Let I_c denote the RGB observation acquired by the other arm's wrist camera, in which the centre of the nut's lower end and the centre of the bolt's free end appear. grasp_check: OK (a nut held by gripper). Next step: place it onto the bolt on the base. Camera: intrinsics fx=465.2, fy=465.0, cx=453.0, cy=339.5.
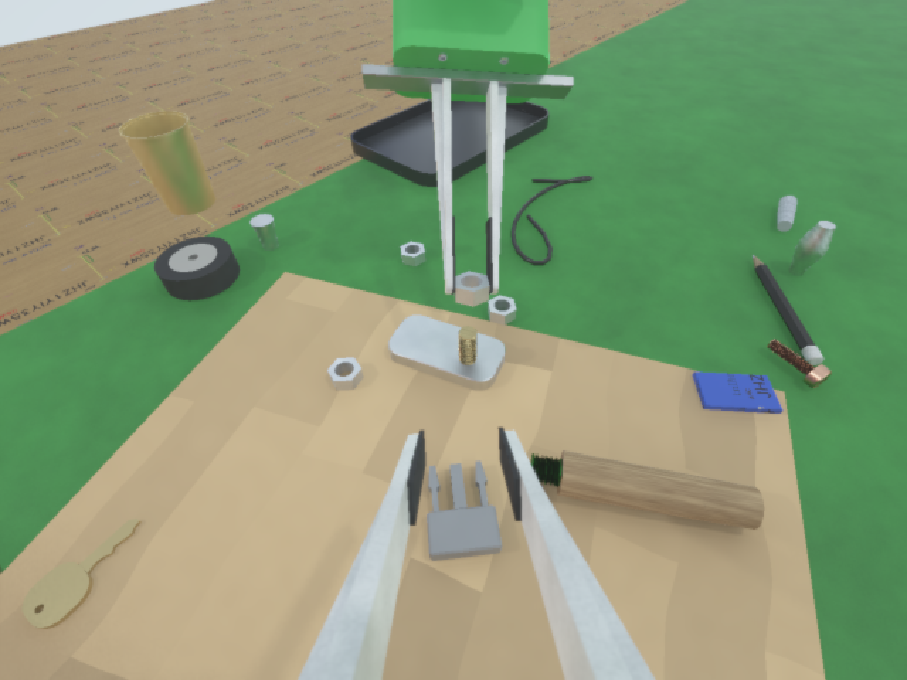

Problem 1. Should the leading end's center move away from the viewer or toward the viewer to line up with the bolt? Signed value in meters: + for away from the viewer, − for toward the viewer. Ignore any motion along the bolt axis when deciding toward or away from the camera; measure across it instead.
-0.0037
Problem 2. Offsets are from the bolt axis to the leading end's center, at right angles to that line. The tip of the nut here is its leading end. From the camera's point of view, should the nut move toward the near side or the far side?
Toward the near side.
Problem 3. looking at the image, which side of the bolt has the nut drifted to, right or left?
right
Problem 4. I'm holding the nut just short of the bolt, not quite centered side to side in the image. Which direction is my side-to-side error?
Rightward.
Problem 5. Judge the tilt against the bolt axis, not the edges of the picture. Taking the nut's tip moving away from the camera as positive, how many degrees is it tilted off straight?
-8°
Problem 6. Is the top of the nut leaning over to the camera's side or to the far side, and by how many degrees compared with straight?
To the far side, 8 degrees.
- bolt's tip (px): (467, 332)
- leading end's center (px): (471, 296)
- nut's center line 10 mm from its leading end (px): (471, 281)
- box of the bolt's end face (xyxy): [458, 325, 477, 339]
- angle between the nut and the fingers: 42°
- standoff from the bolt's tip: 0.0268 m
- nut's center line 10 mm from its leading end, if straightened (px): (471, 283)
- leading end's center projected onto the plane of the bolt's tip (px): (470, 328)
